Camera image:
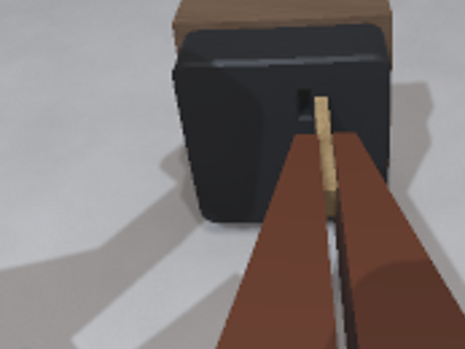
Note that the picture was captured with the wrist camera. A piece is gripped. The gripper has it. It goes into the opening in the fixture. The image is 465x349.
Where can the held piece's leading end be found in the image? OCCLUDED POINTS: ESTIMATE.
x=320, y=109
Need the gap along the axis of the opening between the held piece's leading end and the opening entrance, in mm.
0.2 mm
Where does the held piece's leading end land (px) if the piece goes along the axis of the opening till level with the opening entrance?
x=320, y=108
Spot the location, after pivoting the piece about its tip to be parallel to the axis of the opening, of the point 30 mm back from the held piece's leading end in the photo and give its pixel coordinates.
x=323, y=198
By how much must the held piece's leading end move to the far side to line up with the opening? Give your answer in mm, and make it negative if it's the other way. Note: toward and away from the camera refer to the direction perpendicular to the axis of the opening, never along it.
-1.3
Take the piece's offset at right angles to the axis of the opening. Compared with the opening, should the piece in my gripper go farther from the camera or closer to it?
It should go closer to the camera.
